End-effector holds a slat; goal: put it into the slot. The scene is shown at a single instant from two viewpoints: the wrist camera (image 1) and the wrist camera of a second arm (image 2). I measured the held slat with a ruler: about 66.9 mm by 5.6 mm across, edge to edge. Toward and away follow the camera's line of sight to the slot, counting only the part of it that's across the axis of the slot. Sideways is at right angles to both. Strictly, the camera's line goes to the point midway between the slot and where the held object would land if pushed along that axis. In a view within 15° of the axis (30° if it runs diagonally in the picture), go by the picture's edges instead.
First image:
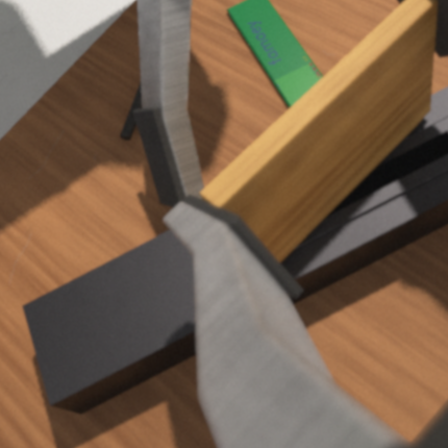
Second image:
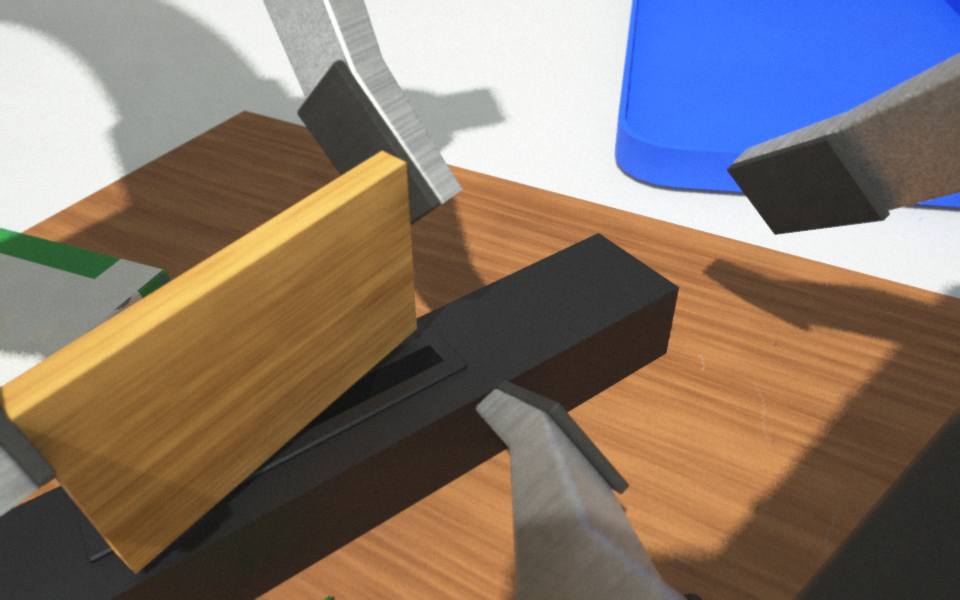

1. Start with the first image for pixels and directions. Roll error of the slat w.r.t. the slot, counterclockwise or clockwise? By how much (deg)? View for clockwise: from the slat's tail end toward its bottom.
counterclockwise, 18°
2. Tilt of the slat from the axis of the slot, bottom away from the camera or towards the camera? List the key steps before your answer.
Bottom at (338, 188)
30 mm back along its center line: (328, 124)
If it were straight, that would be at (336, 134)
The difference has a component of 9.6 px away from the camera
At about 3.92 px/mm, that's 9.6 / 3.92 = 2.4 mm
Its tail end leans asin(2.4 / 30) = 5° that way, so its bottom points towards the camera
So: towards
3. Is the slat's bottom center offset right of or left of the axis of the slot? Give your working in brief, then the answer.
Bottom at (338, 188), slot at (342, 196)
Gap along the axis ≈ 2.1 mm
Pushed straight in, it lands at (338, 192)
Its miss has a component of 3.0 px left
Scale that way ≈ 3.93 px/mm
Offset = 3.0 / 3.93 = 0.8 mm
So: left
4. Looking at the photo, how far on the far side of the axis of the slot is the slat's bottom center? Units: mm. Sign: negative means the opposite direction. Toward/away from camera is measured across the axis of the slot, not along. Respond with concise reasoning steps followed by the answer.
The first image: bottom at (338, 188), slot at (342, 196)
The second image: bottom at (287, 425), slot at (287, 427)
Let g be the gap along the axis, d the offset away from the first image's camera, and s the offset to the right in the first image
s ≈ -0.8 mm
In the first image it looks 2.0 mm out along the axis: 0.39 g + 0.92 d + 0.01 s = 2.0
In the second image it looks 0.3 mm out along the axis: 0.67 g - 0.69 d + 0.28 s = 0.3
Solving: g = 2.1 mm, d = 1.3 mm
So: 1.3
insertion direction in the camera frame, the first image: [0.24, 0.50, 0.83]
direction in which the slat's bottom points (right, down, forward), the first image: [0.29, 0.57, 0.77]
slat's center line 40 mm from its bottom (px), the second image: (238, 267)
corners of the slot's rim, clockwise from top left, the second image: (98, 507), (429, 344), (444, 360), (105, 533)
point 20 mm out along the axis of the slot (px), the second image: (260, 353)
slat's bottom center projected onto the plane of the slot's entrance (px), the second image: (290, 432)
